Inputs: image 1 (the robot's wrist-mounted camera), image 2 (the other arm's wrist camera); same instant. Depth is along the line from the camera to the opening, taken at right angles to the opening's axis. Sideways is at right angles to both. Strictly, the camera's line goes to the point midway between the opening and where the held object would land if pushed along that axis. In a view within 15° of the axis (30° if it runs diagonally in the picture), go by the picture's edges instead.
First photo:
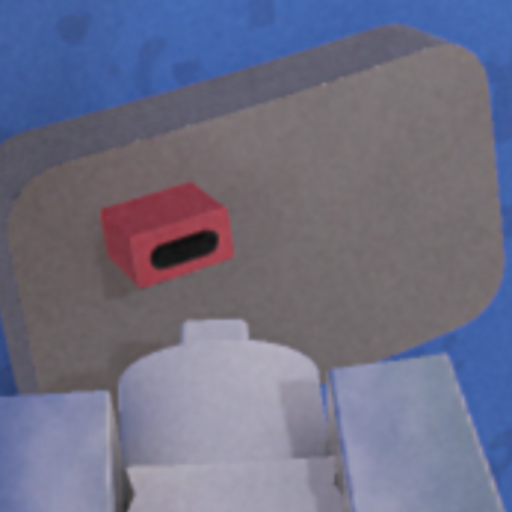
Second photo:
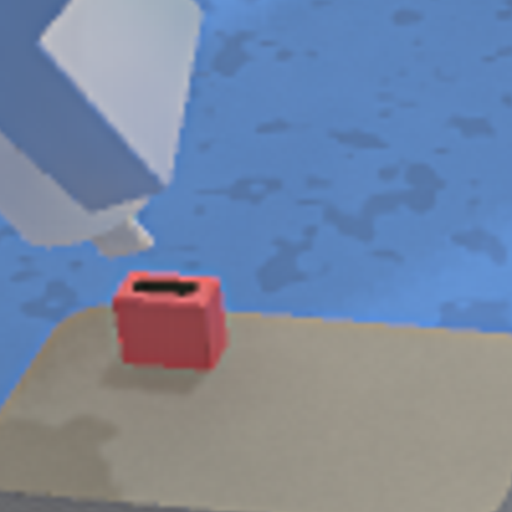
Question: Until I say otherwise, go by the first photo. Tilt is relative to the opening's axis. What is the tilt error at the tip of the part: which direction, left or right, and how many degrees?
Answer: Right, 28°
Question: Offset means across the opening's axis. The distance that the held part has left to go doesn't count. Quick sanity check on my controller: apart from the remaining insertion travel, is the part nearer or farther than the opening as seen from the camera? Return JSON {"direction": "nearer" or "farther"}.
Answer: {"direction": "farther"}
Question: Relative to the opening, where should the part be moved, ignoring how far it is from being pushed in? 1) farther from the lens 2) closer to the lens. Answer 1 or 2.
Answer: 2
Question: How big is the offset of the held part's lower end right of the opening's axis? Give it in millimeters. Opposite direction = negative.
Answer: -3.4
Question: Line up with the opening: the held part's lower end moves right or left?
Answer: right
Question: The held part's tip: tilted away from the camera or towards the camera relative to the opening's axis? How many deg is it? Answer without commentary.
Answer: 2 degrees towards
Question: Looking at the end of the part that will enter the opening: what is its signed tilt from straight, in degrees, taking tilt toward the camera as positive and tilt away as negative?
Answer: 2°
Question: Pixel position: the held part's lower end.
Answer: (213,326)
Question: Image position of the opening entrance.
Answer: (184,249)
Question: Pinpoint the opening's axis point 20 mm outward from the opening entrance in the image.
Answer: (289,338)
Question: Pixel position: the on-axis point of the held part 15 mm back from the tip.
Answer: (225,456)
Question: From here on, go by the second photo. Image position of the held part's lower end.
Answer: (129,248)
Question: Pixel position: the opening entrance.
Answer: (165,286)
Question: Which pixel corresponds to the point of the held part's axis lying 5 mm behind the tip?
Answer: (99,214)
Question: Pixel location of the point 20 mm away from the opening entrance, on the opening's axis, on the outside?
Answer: (138,107)
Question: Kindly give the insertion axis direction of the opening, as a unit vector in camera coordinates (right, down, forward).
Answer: [0.02, 0.82, 0.57]
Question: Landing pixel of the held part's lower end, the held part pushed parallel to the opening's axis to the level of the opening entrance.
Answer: (139,310)
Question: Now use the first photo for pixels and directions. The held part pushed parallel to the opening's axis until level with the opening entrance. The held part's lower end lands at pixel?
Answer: (180,295)
